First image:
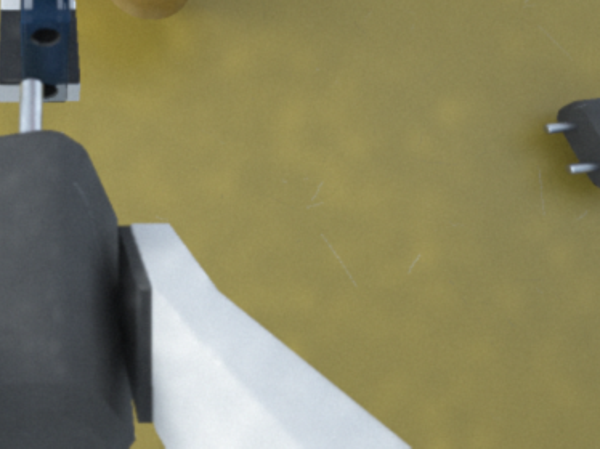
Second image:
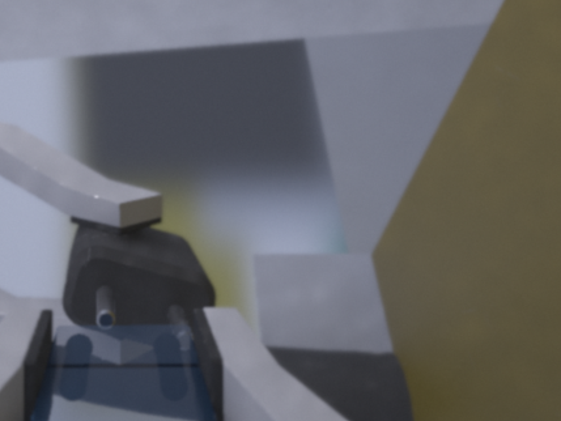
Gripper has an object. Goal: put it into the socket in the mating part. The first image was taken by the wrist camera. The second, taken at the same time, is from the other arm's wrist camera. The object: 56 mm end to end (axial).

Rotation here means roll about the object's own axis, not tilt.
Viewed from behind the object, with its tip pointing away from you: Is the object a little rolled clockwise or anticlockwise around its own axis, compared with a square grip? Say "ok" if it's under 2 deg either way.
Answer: Anticlockwise
